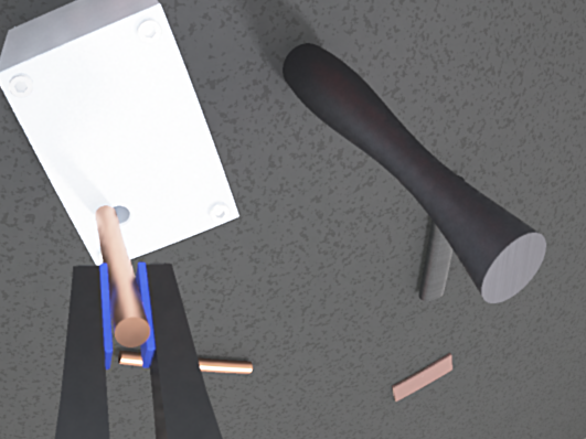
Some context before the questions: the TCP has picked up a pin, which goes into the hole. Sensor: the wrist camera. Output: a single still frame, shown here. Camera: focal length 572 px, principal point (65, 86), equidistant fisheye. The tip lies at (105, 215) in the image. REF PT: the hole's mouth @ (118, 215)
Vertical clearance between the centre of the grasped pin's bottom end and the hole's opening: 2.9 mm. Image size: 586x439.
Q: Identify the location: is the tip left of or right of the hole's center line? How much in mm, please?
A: 4.1 mm left
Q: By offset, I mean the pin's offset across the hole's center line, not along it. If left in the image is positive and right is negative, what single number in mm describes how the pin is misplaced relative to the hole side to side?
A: +4.1 mm
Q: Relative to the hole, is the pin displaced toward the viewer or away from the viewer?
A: Toward the viewer
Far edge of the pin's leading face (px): (107, 226)
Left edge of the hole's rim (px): (107, 217)
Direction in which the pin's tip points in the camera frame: [0.00, -0.10, 1.00]
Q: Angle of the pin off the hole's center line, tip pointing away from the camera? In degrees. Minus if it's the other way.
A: 15
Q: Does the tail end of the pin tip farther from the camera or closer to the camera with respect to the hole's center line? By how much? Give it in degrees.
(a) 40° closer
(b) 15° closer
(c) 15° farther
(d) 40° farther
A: b
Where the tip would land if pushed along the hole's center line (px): (104, 210)
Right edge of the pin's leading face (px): (116, 213)
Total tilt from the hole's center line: 16°
